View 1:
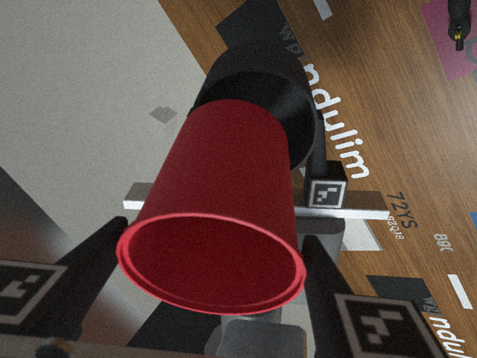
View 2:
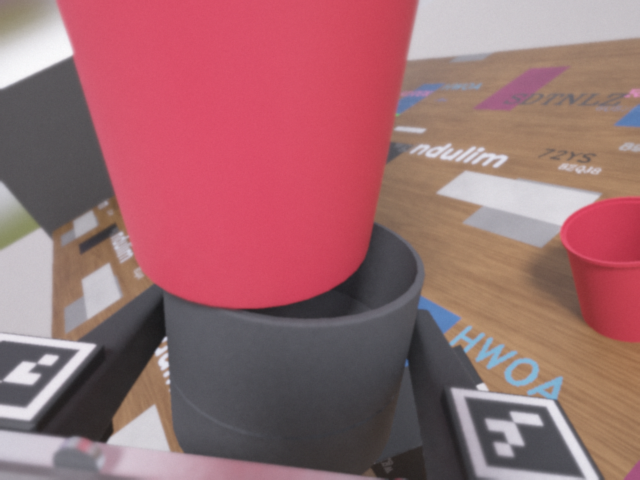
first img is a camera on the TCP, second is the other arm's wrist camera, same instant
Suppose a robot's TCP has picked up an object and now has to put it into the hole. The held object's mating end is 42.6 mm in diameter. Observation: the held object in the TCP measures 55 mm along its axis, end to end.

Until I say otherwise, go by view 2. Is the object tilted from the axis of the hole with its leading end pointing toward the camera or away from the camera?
Away
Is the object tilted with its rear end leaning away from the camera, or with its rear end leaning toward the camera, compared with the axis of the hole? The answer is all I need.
Toward
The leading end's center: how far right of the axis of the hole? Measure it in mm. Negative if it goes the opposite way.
-8.1
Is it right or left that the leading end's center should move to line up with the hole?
Right
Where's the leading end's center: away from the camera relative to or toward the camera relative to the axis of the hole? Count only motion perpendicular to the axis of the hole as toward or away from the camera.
Toward
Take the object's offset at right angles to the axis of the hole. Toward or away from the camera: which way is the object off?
Toward the camera
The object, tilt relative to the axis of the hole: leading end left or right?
Right
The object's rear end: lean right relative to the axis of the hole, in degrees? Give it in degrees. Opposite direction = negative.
-3
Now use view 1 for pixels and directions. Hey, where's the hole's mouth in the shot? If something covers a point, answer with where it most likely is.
[253, 131]
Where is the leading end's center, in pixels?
[233, 146]
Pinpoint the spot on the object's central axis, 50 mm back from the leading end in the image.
[213, 256]
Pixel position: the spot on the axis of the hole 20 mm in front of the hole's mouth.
[251, 158]
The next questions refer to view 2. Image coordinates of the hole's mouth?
[296, 248]
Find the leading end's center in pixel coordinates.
[255, 230]
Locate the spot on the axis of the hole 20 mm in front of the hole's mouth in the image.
[304, 149]
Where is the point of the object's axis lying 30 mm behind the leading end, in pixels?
[248, 61]
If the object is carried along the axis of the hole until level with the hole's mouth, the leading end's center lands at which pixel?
[254, 253]
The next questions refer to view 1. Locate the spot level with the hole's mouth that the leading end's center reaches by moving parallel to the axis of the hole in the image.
[234, 140]
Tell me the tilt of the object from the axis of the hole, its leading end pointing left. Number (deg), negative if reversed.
-1
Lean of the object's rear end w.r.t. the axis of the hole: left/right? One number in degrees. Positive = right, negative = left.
-1
